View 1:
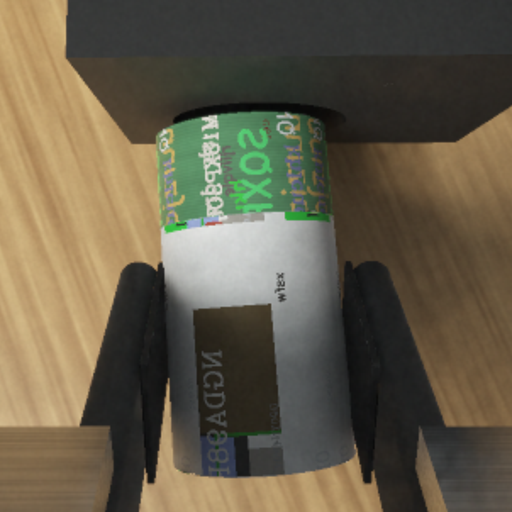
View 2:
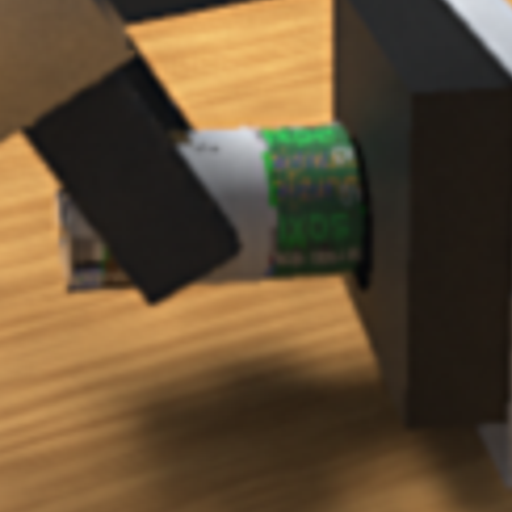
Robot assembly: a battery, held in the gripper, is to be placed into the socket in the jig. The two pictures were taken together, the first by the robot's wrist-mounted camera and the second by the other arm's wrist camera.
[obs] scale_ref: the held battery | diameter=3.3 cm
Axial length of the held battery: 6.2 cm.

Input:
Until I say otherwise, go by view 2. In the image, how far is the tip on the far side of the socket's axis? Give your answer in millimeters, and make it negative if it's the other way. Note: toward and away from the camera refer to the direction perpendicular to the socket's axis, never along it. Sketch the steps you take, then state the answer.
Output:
View 2: tip at [342, 199], socket at [356, 213]
View 1: tip at [239, 132], socket at [259, 122]
Let g be the gap along the axis, d the offset away from view 2's camera, and s the offset downward in view 2
s ≈ -3.0 mm
In view 2 it looks 2.8 mm out along the axis: 0.98 g + 0.19 d = 2.8
In view 1 it looks -3.8 mm across the axis (right is positive): -0.91 d + 0.41 s = -3.8
Solving: g = 2.3 mm, d = 2.8 mm
Answer: +2.8

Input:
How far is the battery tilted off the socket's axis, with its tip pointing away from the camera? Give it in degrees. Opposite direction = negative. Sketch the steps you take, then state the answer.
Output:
If it were straight, the battery would be seen about 80° from end-on
It's seen about 75° from end-on
Its tail end leans 80 - 75 = 5° toward the camera, so its tip points away from the camera
Answer: +5

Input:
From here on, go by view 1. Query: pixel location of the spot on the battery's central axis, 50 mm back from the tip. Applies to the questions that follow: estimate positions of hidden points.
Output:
[259, 396]

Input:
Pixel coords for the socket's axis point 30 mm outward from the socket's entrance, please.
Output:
[260, 274]

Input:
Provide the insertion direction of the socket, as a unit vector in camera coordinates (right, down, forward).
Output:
[0.00, -0.99, 0.15]

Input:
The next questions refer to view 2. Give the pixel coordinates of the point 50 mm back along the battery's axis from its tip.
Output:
[114, 212]

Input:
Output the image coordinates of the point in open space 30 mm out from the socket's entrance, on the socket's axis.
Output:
[217, 221]

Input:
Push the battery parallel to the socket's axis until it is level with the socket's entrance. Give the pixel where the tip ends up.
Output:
[352, 199]

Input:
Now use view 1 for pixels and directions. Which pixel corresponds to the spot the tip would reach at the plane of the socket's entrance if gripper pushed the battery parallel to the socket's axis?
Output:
[239, 120]

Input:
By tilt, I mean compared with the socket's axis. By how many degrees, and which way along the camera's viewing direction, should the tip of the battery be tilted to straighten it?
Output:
2° toward the camera

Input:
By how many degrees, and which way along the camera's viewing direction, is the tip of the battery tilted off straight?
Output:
2° away from the camera

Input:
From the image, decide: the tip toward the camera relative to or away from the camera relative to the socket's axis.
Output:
Toward

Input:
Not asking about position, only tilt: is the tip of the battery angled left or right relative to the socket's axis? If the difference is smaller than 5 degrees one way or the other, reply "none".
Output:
none

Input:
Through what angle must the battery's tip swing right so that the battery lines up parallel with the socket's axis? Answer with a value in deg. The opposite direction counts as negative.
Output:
+4
